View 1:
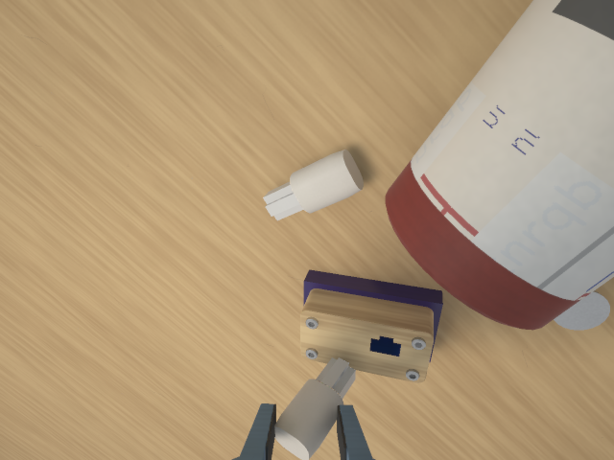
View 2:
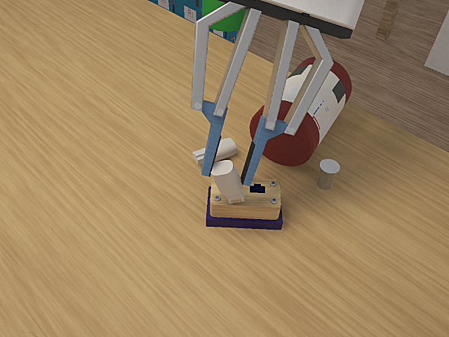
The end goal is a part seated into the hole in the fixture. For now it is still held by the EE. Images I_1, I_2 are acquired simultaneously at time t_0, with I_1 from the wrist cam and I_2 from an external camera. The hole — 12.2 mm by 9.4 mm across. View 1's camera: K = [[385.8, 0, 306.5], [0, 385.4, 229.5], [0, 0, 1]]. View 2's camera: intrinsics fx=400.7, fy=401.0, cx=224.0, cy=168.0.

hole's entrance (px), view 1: (385, 347)
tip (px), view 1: (343, 368)
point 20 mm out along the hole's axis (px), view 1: (380, 386)
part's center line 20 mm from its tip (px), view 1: (318, 403)
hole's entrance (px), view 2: (257, 189)
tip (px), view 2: (237, 199)
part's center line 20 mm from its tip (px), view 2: (229, 183)
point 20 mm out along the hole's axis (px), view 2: (259, 172)
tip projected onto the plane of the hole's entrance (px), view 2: (236, 201)
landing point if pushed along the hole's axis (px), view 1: (345, 362)
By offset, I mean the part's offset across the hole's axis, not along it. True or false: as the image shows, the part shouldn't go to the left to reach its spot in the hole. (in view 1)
True
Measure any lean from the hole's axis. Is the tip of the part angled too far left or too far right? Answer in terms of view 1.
Too far right
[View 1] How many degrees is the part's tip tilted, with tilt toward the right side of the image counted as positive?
19°
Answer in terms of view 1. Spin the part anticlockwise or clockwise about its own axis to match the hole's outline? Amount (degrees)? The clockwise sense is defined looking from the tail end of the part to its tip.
0°
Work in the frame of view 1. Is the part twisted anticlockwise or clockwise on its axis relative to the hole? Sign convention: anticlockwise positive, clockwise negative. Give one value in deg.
0
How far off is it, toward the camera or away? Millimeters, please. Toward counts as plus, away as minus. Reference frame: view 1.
-14.4 mm
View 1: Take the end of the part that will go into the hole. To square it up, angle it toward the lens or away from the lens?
Away from the lens
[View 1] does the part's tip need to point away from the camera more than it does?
yes
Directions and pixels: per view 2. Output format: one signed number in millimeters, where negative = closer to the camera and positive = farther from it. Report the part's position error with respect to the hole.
-14.8
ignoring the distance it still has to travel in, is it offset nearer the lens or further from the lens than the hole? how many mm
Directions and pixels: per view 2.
nearer the lens, 14.8 mm
